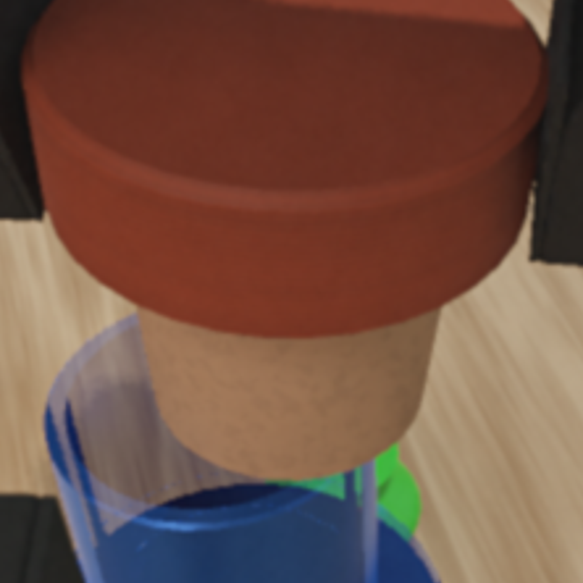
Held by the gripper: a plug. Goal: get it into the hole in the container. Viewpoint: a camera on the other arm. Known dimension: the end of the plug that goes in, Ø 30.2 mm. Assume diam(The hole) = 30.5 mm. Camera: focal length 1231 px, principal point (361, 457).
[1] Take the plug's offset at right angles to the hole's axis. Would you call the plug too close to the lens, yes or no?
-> Yes

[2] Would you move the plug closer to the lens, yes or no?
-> No

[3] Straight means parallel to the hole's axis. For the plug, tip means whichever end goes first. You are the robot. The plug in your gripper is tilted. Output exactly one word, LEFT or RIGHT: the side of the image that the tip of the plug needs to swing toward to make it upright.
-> RIGHT

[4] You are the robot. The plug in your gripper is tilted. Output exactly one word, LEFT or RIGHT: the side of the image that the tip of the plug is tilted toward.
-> LEFT

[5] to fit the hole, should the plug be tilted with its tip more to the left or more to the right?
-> right

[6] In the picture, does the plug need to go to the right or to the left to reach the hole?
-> It needs to go to the left.

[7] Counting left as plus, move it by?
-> 9 mm

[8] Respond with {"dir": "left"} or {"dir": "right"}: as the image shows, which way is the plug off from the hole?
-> {"dir": "right"}
